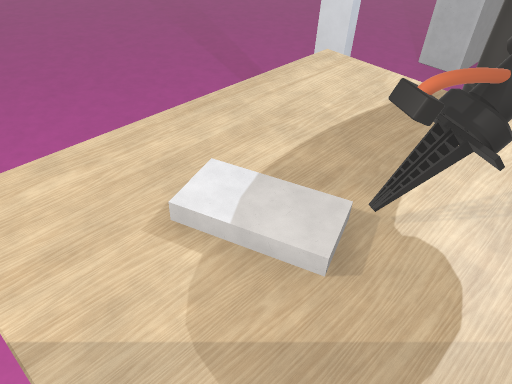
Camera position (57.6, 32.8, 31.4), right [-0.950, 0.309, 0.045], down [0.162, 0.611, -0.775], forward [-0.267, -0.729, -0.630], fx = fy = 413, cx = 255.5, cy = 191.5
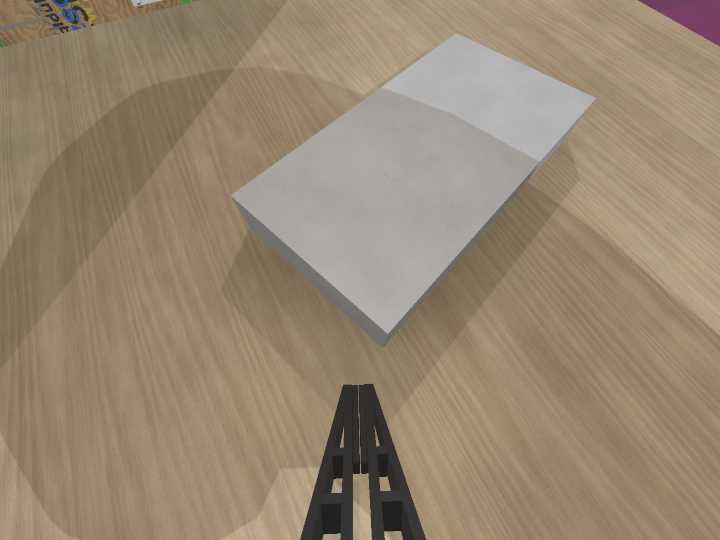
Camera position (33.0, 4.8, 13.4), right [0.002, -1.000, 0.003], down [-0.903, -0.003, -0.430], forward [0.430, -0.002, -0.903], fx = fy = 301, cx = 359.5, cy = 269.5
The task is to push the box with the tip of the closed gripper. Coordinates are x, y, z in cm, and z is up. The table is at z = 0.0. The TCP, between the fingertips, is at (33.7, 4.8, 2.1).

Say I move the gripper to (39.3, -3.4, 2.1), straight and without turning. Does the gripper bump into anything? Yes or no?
No

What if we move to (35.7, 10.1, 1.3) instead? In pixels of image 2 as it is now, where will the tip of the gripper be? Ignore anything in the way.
(227, 337)

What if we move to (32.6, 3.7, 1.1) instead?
(387, 424)
